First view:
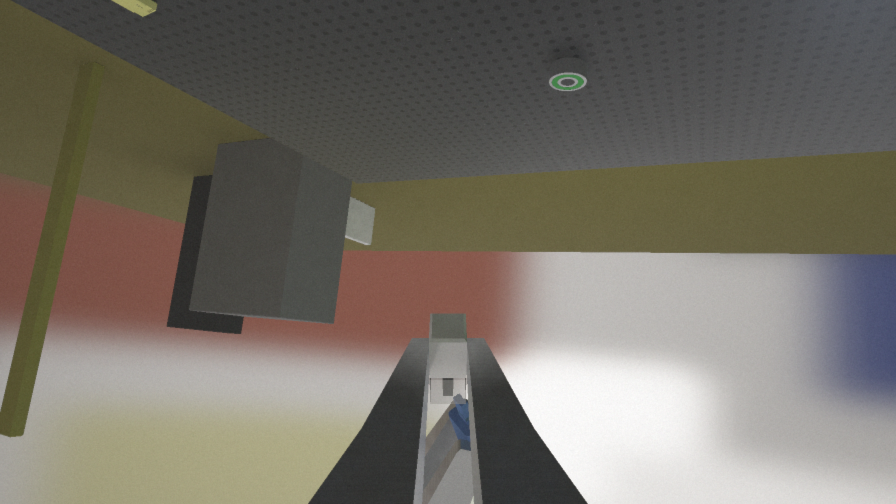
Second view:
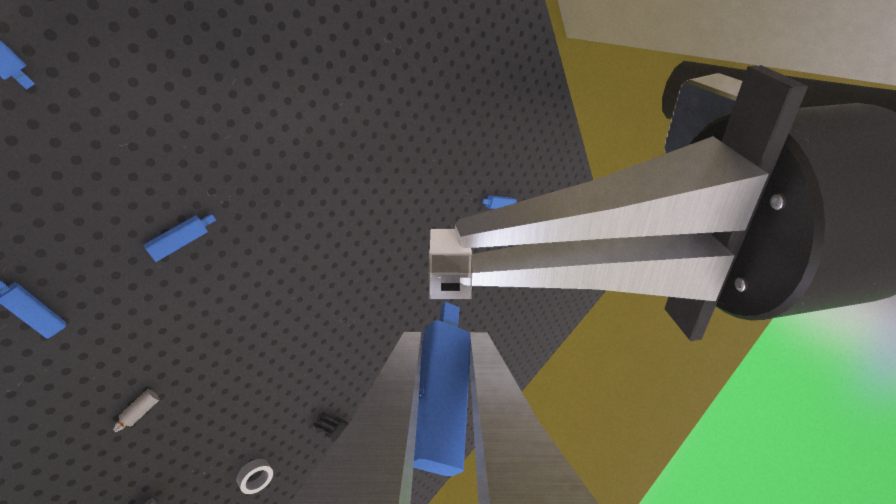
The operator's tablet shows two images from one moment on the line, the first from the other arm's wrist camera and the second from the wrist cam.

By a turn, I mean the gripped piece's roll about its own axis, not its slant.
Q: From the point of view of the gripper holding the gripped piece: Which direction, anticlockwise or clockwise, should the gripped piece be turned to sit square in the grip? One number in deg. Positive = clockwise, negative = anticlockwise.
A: -31
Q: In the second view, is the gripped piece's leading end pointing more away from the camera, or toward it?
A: Away
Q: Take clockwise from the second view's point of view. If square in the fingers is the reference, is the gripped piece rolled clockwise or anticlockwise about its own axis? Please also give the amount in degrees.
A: 31° clockwise
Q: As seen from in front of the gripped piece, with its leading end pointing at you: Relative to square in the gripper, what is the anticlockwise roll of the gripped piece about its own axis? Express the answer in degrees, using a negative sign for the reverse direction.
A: +31
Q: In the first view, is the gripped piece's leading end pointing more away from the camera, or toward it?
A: Toward
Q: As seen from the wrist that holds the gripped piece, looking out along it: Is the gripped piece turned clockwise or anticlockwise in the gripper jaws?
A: Clockwise
